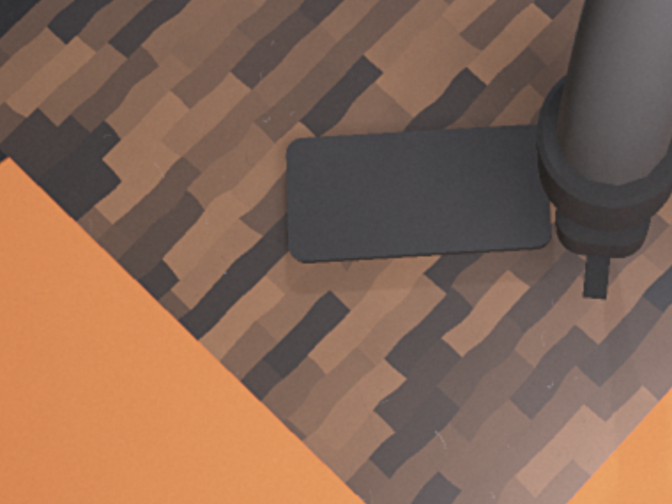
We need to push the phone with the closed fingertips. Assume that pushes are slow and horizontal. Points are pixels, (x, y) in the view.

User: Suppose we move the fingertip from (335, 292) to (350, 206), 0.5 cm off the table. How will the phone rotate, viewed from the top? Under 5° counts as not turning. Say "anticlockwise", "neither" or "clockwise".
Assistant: clockwise

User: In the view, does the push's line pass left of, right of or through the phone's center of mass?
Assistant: Left of it

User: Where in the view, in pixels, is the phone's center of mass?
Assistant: (418, 193)
